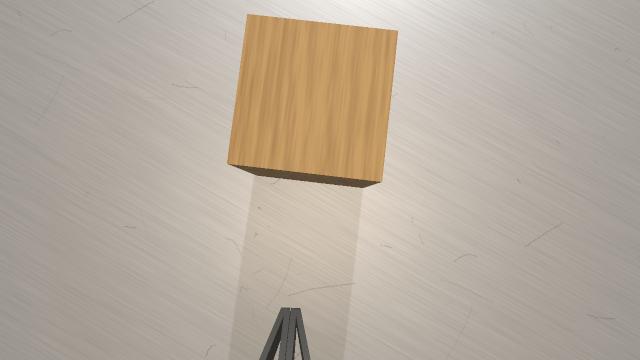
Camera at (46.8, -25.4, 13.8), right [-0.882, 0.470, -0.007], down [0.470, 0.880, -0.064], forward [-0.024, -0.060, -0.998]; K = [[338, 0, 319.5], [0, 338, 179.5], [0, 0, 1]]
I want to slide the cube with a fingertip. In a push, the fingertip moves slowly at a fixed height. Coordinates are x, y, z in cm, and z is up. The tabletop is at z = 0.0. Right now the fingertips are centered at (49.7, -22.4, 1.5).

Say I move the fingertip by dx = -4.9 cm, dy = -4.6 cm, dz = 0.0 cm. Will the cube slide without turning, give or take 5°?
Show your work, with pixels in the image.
The push goes from (291, 313) to (351, 135).
In the image, it goes mostly up.
The center of mass is at (315, 115). Projected to the push's height, it's at (315, 120).
The push's line passes right of the center of mass.
Pushing up, right of the center of mass, turns it counterclockwise.
Answer: No
